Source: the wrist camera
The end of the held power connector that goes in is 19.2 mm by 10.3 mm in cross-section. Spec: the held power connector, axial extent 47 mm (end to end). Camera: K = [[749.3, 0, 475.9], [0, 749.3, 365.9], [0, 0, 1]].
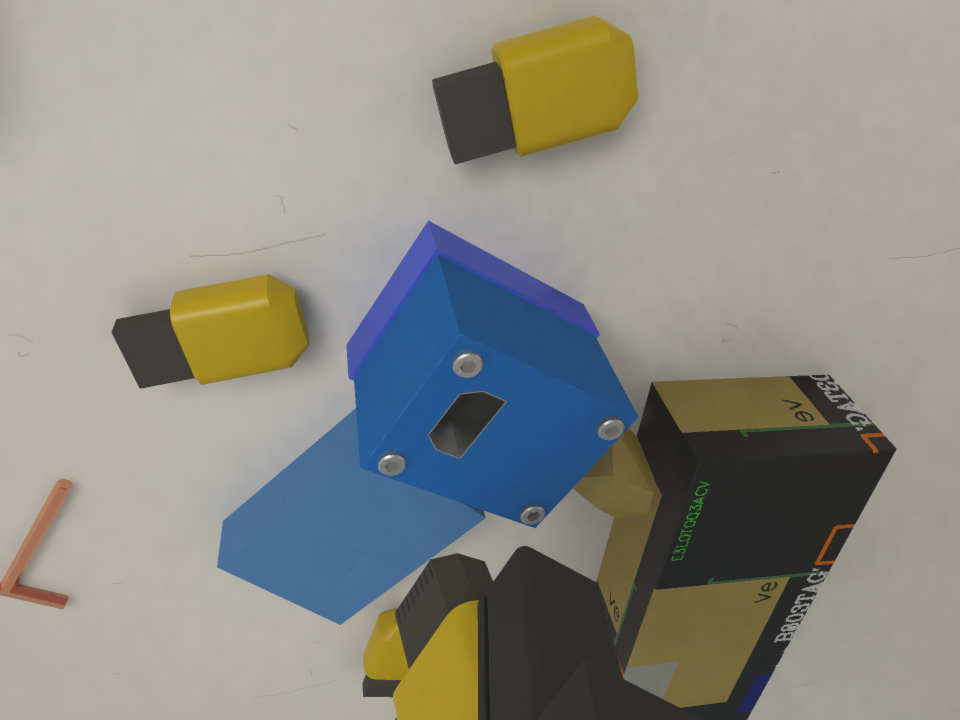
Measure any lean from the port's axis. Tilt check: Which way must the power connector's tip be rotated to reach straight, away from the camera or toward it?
The tip must be rotated 7° toward the camera.

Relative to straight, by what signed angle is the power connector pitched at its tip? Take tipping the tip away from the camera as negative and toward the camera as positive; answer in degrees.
-7°

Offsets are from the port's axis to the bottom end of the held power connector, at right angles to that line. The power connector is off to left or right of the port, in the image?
Left

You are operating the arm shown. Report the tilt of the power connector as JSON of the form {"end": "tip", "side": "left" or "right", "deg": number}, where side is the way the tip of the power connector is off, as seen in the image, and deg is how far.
{"end": "tip", "side": "left", "deg": 7}

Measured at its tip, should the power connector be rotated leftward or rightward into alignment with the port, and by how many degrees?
Rightward, 7°

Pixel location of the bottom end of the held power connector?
(435, 591)

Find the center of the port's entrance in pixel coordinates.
(463, 422)

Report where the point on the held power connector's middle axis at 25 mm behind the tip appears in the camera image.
(471, 703)

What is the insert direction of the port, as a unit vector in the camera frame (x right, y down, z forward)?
[-0.17, -0.59, 0.79]

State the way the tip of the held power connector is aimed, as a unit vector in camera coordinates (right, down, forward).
[-0.28, -0.46, 0.85]

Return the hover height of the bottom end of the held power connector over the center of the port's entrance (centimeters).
4.61 cm

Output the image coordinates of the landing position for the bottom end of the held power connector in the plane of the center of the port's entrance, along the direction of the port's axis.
(410, 430)
